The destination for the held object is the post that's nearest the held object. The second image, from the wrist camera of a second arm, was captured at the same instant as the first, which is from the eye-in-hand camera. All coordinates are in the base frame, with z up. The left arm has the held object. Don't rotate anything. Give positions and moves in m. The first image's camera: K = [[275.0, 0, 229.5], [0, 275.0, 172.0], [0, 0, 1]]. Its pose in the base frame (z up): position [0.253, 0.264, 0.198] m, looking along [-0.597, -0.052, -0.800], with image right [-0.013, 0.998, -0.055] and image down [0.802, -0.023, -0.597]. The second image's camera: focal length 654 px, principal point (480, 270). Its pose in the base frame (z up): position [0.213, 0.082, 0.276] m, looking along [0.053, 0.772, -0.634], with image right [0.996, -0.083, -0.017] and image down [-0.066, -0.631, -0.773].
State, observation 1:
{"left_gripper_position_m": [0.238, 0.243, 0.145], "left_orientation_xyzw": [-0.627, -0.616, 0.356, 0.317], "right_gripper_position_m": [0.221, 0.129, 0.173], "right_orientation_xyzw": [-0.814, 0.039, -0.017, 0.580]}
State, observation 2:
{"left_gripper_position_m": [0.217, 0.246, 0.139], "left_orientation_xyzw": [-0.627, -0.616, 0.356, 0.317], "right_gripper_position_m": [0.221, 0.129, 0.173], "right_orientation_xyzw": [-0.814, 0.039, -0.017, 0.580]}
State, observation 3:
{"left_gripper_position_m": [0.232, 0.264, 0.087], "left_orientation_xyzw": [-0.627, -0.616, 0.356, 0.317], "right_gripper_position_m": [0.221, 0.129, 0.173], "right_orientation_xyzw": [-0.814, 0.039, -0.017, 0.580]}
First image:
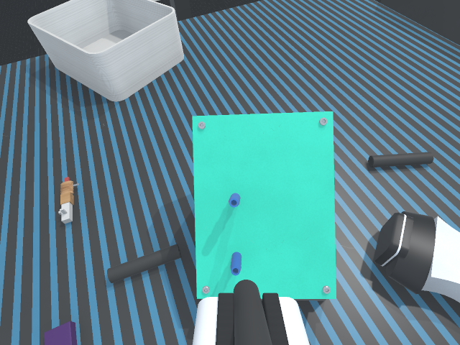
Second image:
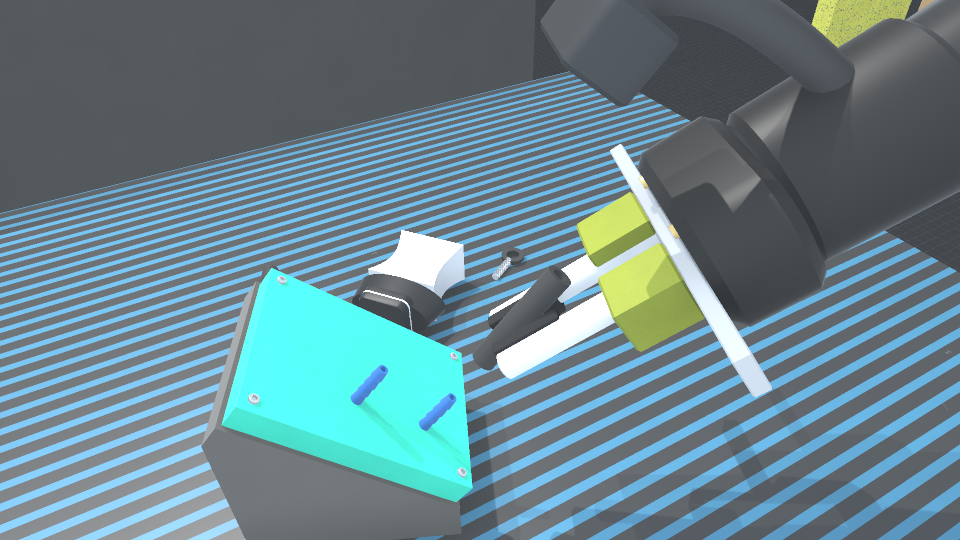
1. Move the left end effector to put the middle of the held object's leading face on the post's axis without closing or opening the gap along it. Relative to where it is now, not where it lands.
[-0.001, -0.005, 0.001]
